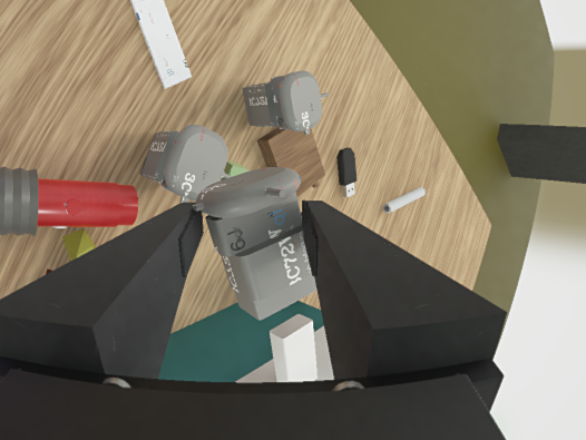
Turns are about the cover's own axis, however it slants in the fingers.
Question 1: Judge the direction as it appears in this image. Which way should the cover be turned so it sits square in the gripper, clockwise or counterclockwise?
clockwise
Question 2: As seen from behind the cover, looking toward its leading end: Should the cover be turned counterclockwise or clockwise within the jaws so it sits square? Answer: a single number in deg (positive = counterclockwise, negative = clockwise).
-30
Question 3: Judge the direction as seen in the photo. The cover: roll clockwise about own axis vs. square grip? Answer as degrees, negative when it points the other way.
-30
